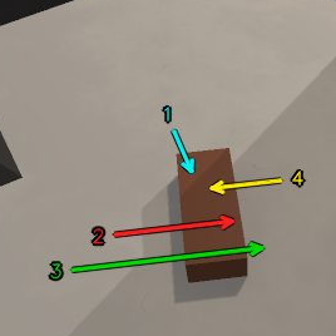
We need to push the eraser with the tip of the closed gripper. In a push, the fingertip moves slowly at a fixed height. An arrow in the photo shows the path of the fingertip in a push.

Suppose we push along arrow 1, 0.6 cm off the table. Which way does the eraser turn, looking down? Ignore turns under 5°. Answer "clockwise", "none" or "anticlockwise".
none
